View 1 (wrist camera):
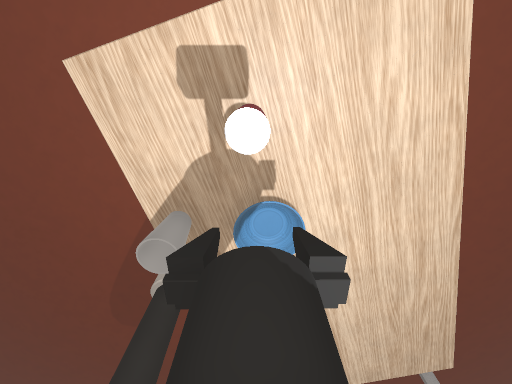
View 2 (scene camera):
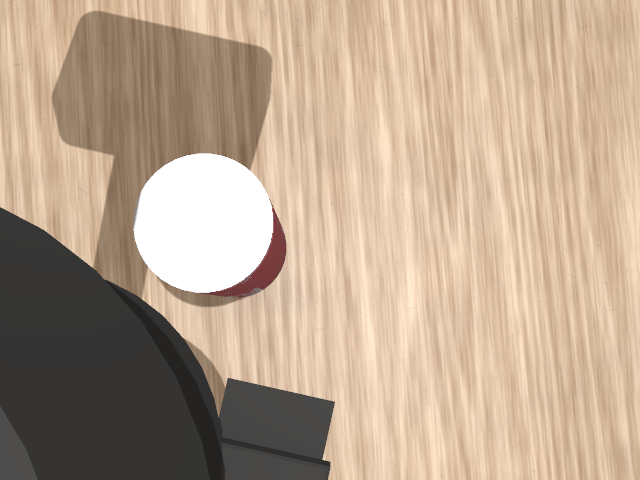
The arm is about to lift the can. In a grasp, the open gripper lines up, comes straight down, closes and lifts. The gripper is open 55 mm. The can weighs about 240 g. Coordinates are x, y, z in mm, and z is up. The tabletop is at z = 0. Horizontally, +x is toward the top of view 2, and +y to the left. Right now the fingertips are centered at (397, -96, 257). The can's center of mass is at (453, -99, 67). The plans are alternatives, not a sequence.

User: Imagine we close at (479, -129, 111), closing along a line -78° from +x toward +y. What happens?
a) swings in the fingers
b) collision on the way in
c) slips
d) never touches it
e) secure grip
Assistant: b

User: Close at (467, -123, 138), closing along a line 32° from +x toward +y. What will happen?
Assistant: The fingers miss it, and close on air.
